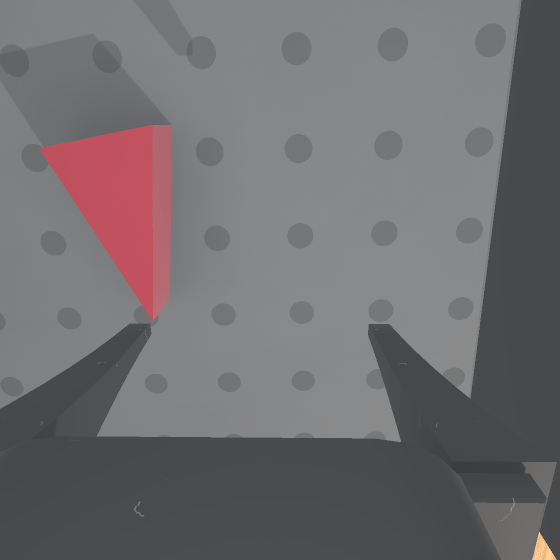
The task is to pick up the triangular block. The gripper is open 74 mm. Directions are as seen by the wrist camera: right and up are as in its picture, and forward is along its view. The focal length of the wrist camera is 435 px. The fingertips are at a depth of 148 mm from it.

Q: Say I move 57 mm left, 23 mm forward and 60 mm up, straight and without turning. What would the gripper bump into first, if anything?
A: Nothing
